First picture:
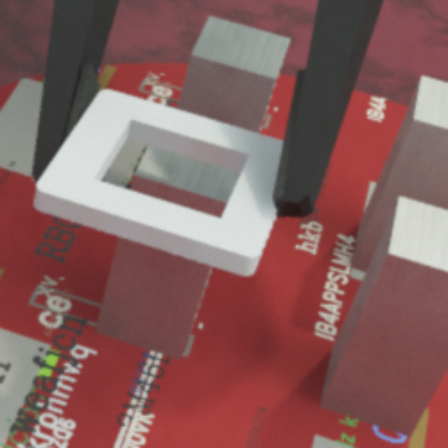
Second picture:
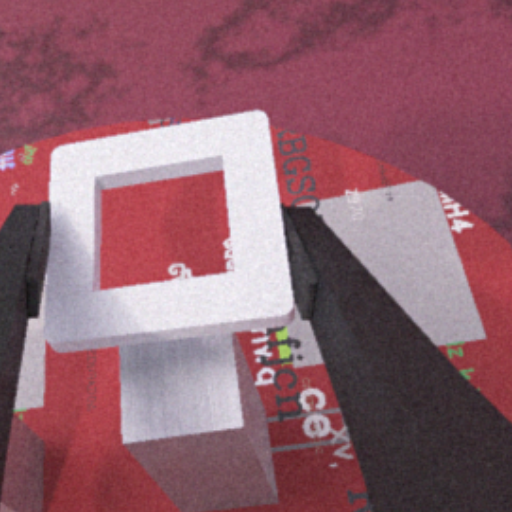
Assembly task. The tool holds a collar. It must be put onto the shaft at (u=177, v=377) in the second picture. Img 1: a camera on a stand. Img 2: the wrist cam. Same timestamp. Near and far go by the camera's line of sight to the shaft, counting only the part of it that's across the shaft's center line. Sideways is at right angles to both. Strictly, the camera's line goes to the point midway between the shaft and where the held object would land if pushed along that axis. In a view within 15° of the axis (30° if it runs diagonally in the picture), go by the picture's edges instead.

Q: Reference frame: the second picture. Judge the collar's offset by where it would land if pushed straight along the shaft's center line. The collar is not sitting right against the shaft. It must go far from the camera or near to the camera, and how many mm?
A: Near to the camera, by 21.1 mm.
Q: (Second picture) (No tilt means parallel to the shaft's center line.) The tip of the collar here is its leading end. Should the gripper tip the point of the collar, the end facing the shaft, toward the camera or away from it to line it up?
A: Toward the camera
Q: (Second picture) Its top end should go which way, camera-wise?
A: Away from the camera.
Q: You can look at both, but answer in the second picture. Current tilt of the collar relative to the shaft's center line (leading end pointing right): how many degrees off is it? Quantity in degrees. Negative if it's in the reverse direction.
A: -1
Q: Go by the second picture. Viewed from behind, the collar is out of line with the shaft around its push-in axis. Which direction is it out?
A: Clockwise
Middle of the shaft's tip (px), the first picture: [193, 162]
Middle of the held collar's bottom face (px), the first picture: [168, 186]
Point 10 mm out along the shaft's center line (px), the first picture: [205, 121]
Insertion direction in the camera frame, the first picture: [-0.12, 0.72, 0.69]
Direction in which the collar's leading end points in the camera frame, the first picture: [-0.11, 0.75, 0.65]
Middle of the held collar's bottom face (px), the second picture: [165, 234]
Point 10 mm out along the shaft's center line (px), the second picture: [162, 352]
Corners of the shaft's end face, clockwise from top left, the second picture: [118, 334], [229, 315], [243, 426], [122, 443]
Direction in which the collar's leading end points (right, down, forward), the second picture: [0.26, 0.51, 0.82]
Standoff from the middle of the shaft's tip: 9.0 mm
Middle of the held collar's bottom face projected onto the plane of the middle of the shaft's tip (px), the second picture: [176, 261]
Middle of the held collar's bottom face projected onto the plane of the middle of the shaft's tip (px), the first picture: [158, 223]
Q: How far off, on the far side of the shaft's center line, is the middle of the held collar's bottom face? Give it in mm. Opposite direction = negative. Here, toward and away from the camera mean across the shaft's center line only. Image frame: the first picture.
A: -22.7
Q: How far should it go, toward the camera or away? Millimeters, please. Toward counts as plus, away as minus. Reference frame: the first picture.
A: -22.7 mm
